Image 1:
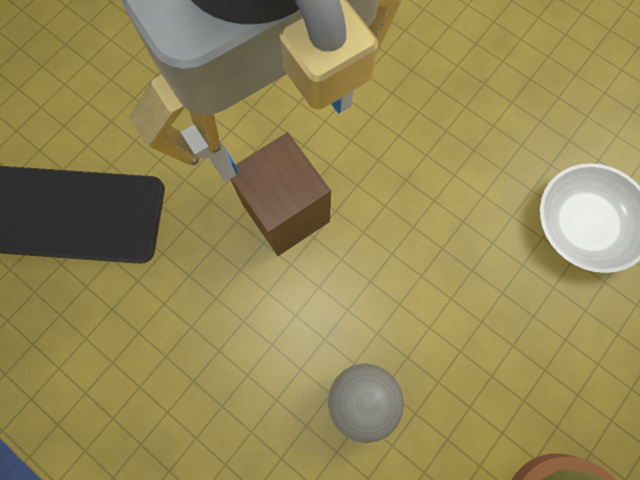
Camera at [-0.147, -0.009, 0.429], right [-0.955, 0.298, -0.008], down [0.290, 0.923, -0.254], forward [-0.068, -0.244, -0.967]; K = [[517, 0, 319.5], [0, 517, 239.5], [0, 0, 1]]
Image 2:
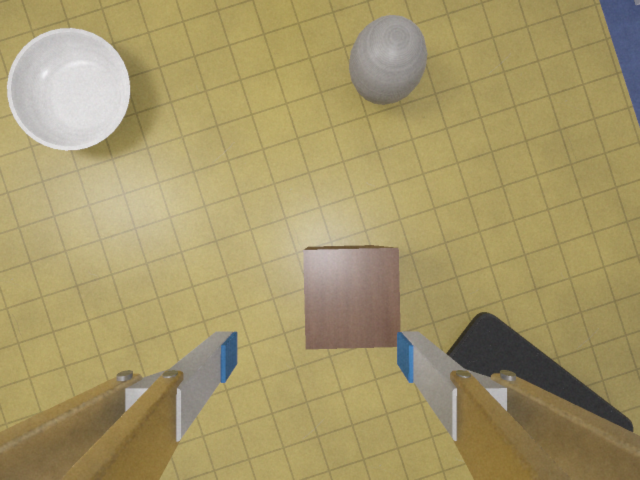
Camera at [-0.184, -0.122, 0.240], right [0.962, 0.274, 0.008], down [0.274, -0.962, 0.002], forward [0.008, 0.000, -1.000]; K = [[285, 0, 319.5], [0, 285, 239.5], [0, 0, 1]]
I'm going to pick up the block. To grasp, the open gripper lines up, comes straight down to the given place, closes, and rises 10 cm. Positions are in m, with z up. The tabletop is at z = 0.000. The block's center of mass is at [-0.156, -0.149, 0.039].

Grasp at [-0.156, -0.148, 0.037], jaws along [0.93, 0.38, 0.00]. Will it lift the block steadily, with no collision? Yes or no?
Yes
